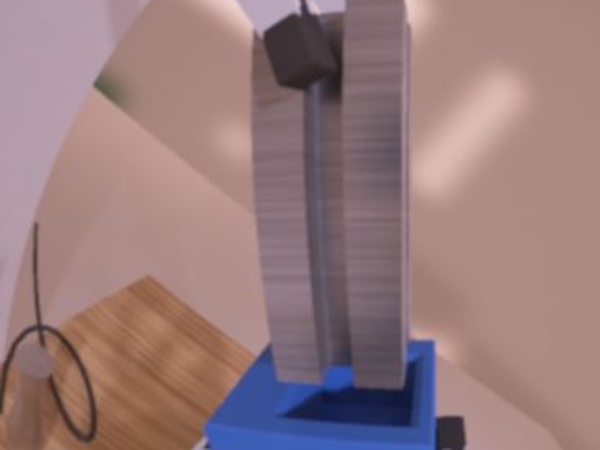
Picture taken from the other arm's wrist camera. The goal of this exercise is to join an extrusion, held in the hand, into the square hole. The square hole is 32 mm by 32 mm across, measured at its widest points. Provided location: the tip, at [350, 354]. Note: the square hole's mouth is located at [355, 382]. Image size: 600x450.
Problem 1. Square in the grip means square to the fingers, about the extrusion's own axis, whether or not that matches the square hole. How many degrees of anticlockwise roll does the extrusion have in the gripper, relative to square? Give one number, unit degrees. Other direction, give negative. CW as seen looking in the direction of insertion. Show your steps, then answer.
Across its tip, its midline runs from [296, 351] to [407, 356]
Square in the fingers, that would run from [301, 346] to [405, 362]
So it's rolled about 11° anticlockwise
Answer: +11
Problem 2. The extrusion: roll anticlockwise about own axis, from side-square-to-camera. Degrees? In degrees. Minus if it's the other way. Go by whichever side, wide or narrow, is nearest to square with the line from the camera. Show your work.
Across its tip, its midline runs from [296, 351] to [407, 356]
Square to the camera, that would run from [294, 357] to [406, 349]
So it's rolled about 14° clockwise
Answer: -14
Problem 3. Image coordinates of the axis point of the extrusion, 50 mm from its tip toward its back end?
[341, 155]
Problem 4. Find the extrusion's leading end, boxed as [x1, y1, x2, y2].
[277, 327, 410, 388]
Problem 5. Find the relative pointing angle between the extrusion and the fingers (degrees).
21°
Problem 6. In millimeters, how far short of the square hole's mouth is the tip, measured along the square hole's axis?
8.7 mm
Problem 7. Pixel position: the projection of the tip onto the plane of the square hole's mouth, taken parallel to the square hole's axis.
[352, 381]
